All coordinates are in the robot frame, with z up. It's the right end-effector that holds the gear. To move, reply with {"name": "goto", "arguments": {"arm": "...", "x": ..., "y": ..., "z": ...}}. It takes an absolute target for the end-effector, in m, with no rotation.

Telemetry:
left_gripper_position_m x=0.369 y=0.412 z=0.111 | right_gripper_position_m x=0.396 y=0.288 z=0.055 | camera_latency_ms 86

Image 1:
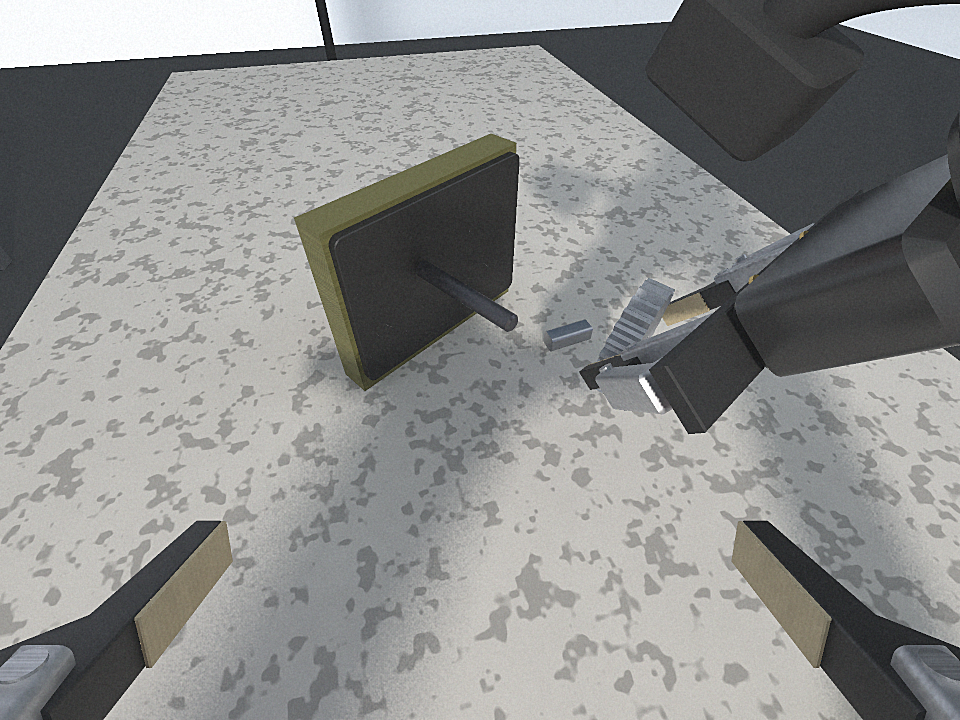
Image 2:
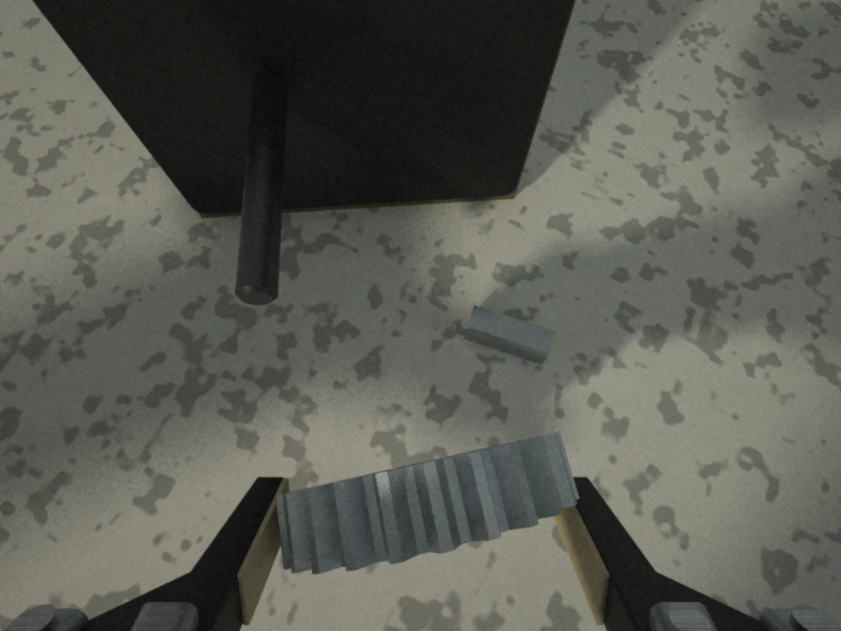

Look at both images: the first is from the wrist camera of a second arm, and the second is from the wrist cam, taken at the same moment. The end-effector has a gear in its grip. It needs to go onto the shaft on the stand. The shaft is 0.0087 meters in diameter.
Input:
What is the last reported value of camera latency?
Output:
86 ms

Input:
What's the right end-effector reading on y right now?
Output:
0.288
